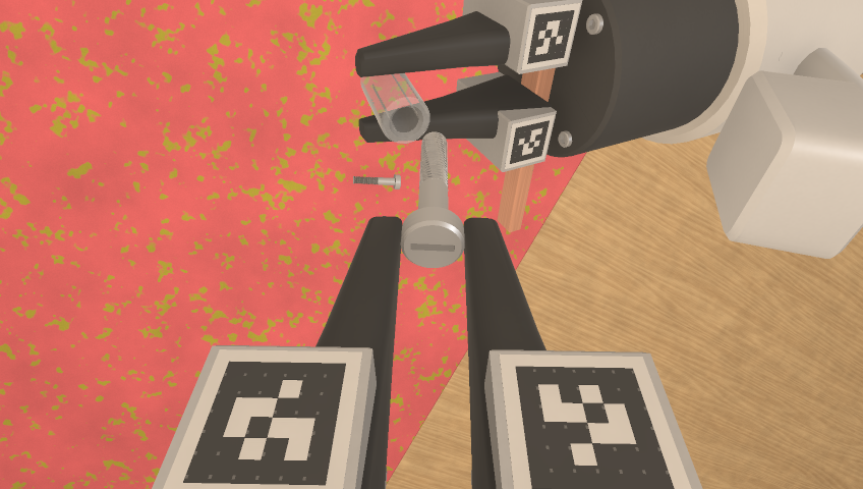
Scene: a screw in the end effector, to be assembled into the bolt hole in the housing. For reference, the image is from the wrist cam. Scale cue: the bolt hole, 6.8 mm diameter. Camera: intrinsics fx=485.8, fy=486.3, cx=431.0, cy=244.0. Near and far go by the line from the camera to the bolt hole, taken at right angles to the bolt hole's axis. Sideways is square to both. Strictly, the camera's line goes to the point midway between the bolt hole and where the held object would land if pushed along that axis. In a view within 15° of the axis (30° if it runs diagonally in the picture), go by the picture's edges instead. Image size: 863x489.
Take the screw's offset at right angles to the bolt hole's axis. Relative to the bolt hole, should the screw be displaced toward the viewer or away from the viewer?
Toward the viewer
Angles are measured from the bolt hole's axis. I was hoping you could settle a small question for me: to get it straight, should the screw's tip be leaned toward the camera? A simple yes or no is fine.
Yes
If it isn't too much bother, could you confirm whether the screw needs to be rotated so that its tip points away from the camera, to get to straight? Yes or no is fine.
No
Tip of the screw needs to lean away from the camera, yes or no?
No
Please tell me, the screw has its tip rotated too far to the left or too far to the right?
Too far to the right.
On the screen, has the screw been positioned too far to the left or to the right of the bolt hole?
It has been positioned too far to the right.
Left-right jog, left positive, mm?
3 mm
